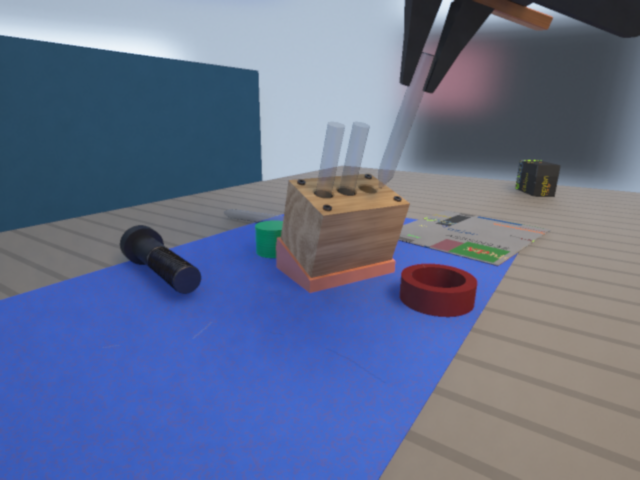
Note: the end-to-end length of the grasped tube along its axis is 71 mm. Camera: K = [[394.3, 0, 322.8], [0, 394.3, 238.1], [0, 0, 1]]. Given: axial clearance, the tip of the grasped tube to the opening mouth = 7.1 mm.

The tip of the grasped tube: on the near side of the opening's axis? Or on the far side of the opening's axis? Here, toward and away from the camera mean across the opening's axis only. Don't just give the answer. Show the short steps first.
Tip at x=380, y=187, opening at x=368, y=188
Gap along the axis ≈ 7.1 mm
Pushed straight in, it lands at x=377, y=198
Its miss has a component of 7.6 px to the near side
Scale that way ≈ 0.71 px/mm
Offset = 7.6 / 0.71 = 10.7 mm
=> Near side

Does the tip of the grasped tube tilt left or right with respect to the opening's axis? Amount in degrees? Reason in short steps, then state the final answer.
Tip at x=380, y=187
50 mm back along its center line: x=412, y=98
If it were straight, that would be at x=405, y=98
The difference has a component of 7.7 px right
At about 1.98 px/mm, that's 7.7 / 1.98 = 3.9 mm
Its tail end leans asin(3.9 / 50) = 4° that way, so its tip points left
=> Left, 4 degrees

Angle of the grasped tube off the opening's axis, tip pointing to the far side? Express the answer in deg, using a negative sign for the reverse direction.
-9
